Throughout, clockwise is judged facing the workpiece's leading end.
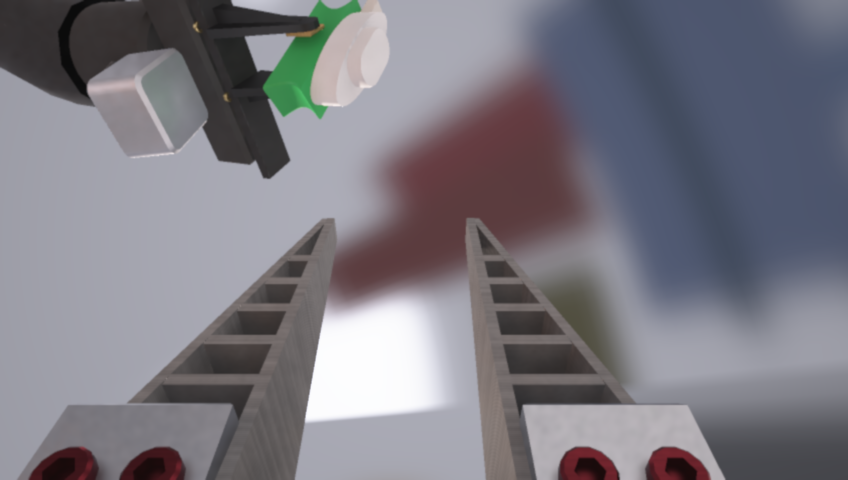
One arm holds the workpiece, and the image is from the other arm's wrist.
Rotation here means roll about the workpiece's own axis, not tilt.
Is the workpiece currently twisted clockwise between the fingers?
no
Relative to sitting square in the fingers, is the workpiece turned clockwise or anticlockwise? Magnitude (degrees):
anticlockwise, 20°
